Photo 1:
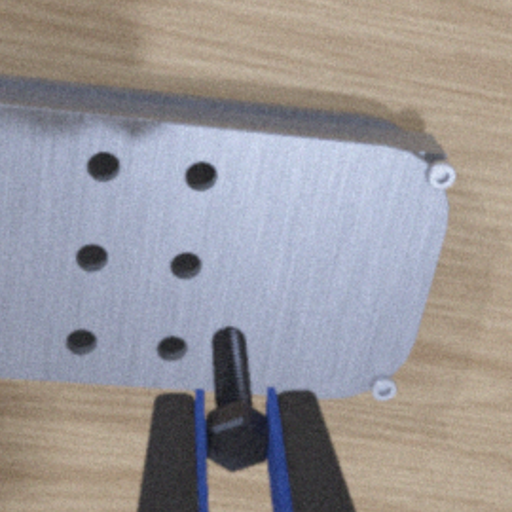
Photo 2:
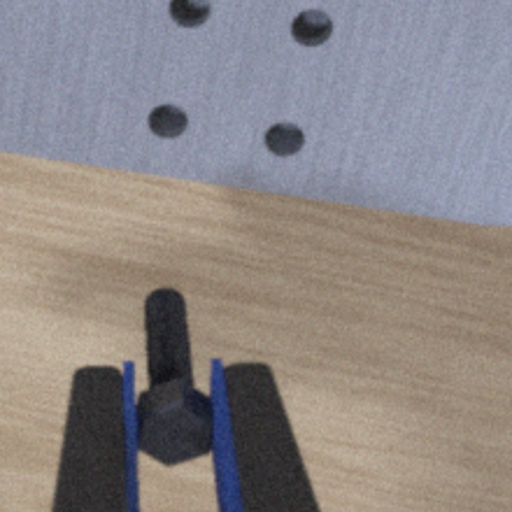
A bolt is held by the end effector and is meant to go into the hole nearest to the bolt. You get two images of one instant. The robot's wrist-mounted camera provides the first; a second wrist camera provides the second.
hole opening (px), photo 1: (201, 176)
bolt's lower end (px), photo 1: (228, 339)
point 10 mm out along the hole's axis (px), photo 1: (205, 197)
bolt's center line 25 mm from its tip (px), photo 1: (237, 445)
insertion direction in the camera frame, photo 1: [-0.10, -0.38, 0.92]
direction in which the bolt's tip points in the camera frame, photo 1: [-0.03, -0.41, 0.91]
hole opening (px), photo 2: (167, 121)
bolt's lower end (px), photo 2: (164, 303)
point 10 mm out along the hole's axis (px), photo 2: (167, 150)
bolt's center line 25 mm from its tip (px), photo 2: (174, 433)
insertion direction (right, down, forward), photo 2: [0.03, -0.44, 0.90]
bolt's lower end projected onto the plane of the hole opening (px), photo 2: (169, 104)
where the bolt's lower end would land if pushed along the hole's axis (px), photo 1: (200, 190)
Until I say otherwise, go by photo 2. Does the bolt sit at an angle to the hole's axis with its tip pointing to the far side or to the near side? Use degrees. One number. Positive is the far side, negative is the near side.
+2
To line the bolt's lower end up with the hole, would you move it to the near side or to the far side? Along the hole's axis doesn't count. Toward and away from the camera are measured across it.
far side
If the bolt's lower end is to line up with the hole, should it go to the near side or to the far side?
far side
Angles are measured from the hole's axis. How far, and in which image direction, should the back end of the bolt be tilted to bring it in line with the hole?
4° to the left
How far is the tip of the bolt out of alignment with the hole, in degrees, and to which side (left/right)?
4 degrees, left
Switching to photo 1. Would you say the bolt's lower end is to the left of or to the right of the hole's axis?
left
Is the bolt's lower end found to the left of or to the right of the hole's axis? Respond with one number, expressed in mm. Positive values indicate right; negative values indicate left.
-1
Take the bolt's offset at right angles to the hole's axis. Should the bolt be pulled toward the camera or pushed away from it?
pulled
